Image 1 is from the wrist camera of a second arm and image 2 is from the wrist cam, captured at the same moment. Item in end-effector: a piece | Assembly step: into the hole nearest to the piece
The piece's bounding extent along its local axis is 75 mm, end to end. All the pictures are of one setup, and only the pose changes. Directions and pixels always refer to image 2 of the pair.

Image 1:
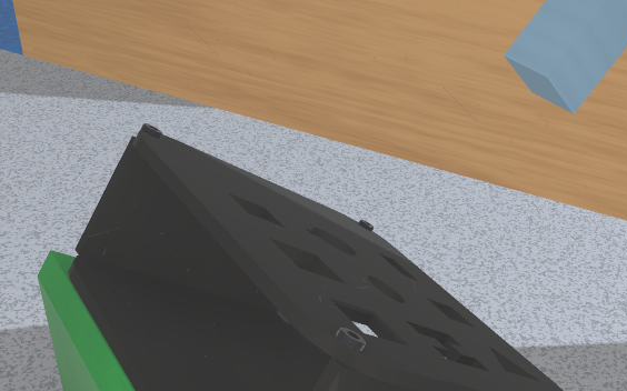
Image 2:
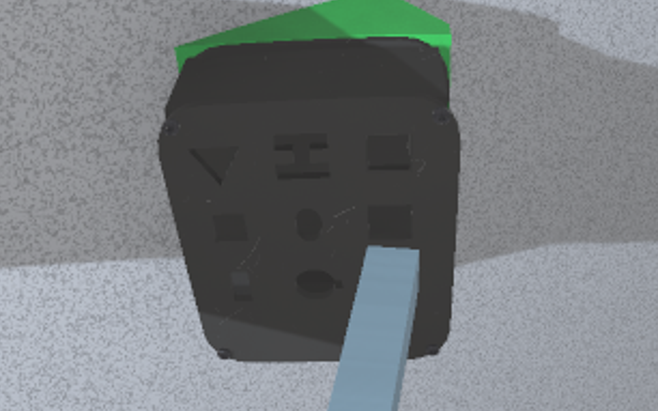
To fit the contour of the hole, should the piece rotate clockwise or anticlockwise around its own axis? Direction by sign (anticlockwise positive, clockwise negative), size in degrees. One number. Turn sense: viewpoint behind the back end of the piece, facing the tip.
0
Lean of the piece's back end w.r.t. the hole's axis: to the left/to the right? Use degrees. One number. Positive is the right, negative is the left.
-9
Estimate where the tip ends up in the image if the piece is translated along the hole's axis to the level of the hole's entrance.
[388, 138]
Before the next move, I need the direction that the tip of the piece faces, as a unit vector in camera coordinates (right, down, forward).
[0.18, -0.70, 0.69]

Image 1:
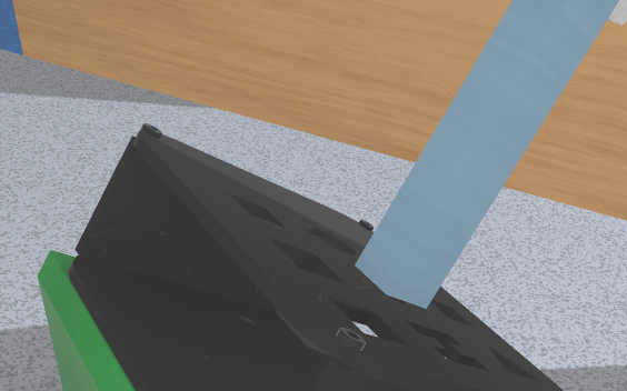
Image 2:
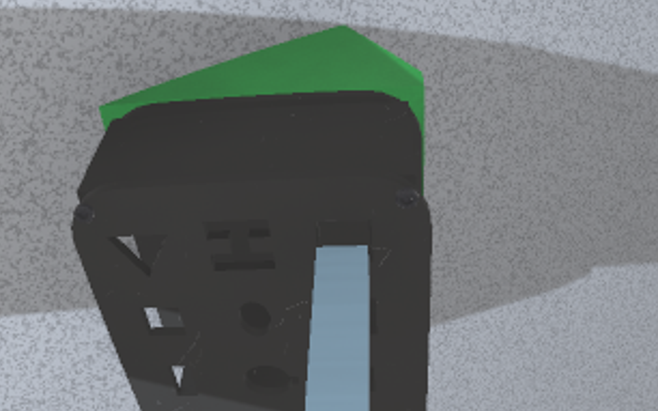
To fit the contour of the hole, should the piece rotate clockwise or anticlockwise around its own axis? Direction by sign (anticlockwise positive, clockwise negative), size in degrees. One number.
0
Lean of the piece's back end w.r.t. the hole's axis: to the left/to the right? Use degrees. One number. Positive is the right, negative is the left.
0
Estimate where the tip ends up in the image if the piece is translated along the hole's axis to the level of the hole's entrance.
[344, 242]
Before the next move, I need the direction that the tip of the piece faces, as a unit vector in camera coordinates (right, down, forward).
[0.02, -0.71, 0.71]
